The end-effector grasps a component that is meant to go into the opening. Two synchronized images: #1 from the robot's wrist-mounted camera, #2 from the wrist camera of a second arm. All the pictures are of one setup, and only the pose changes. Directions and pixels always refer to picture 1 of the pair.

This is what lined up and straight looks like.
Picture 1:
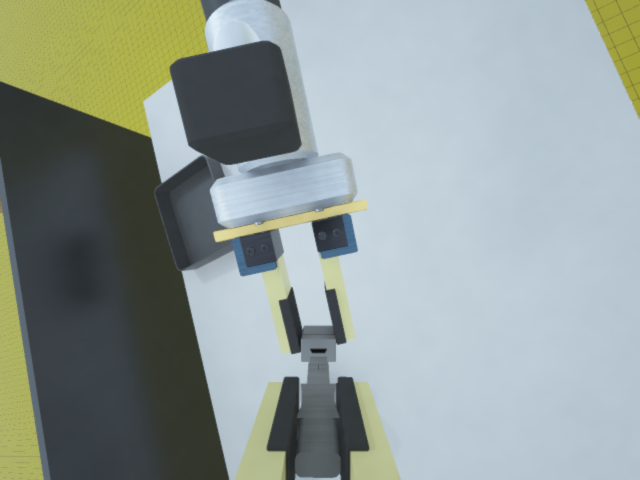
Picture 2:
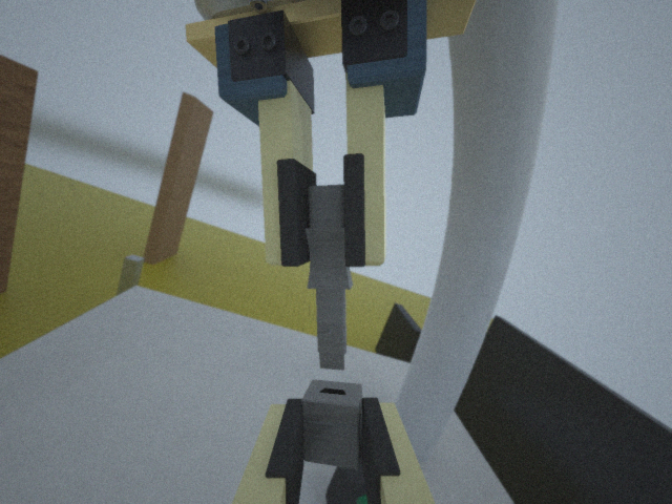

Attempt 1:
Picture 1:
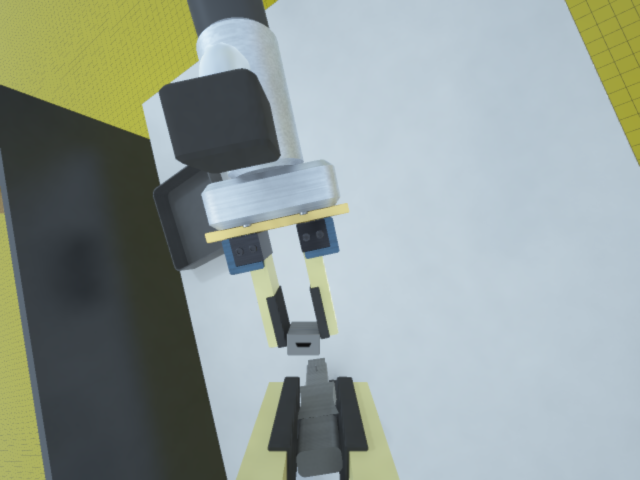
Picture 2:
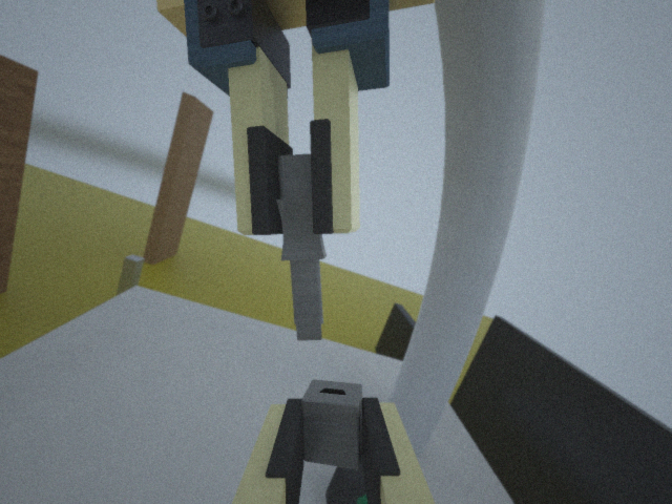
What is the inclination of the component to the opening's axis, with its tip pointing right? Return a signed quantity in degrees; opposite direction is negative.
-1
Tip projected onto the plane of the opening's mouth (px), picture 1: x=316, y=345

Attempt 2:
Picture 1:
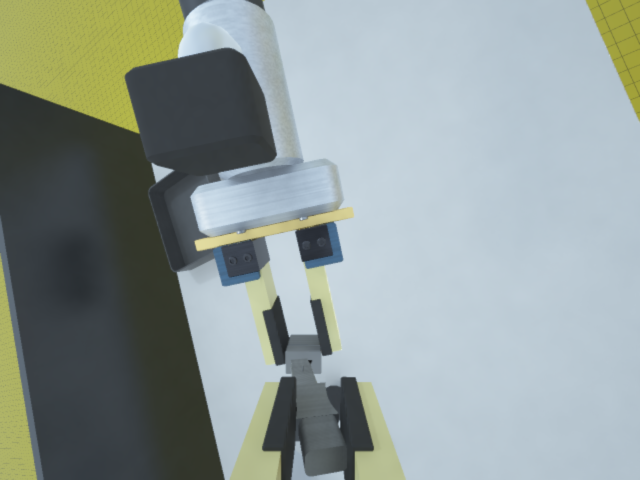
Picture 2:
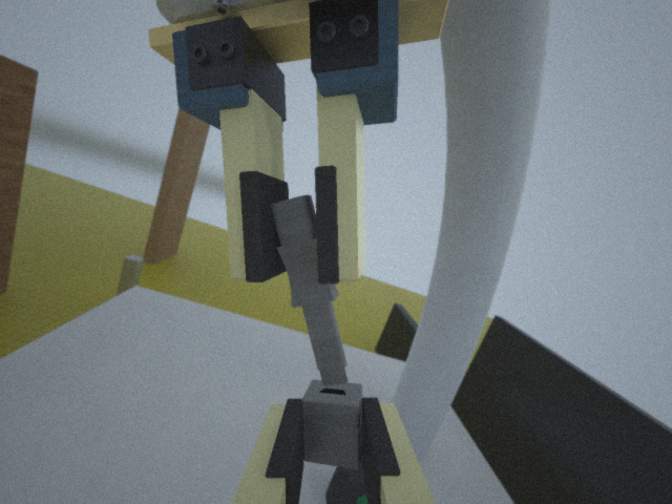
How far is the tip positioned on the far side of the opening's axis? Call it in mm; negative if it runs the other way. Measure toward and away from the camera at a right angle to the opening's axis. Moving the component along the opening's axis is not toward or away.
-3.6
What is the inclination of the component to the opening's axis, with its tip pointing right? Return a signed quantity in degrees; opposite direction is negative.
-11
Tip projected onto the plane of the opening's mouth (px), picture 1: x=299, y=355

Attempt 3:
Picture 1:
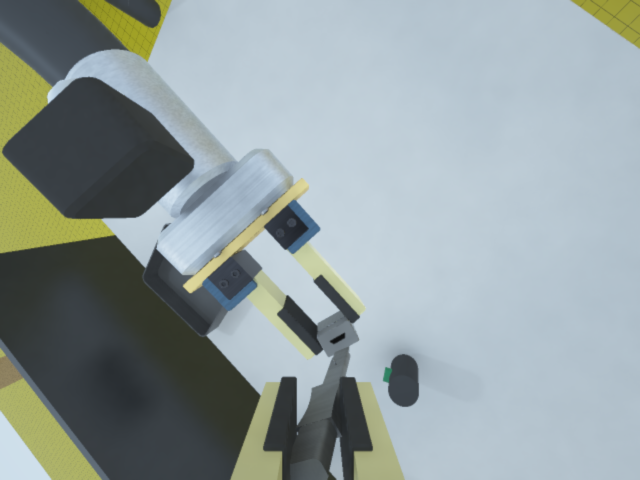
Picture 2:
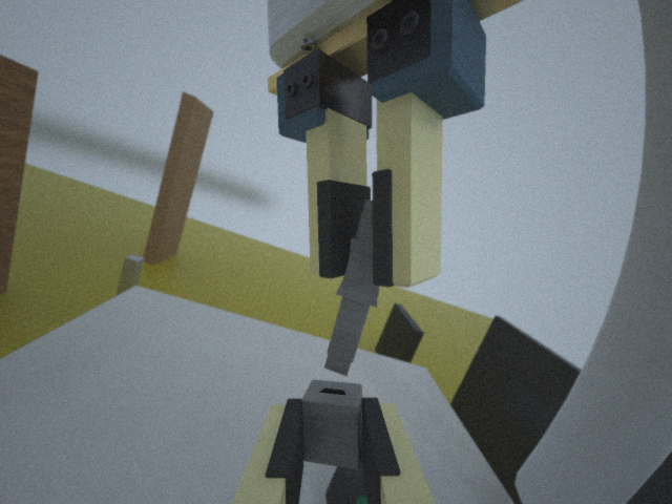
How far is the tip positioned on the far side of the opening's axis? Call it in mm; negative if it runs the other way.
4.5
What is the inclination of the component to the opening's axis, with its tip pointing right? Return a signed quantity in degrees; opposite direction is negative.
16
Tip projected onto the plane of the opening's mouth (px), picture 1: x=342, y=346

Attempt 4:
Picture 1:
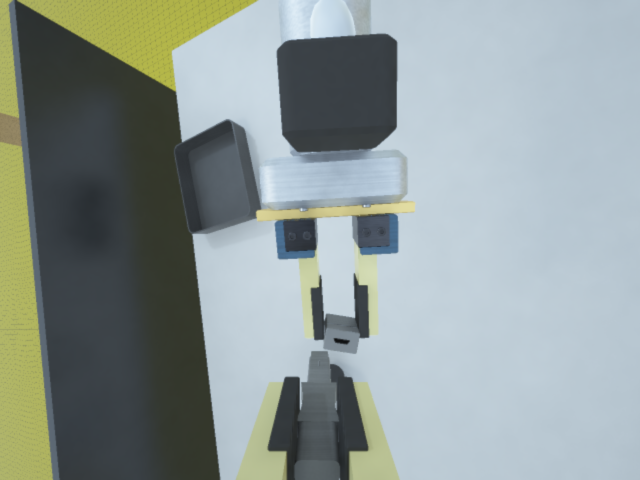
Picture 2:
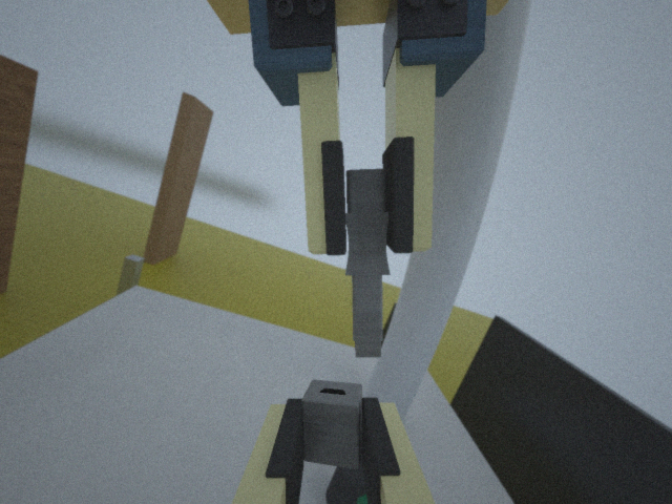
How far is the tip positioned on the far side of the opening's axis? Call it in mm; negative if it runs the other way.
-1.3
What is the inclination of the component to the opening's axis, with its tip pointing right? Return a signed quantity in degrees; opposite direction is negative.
0
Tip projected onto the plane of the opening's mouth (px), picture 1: x=319, y=340
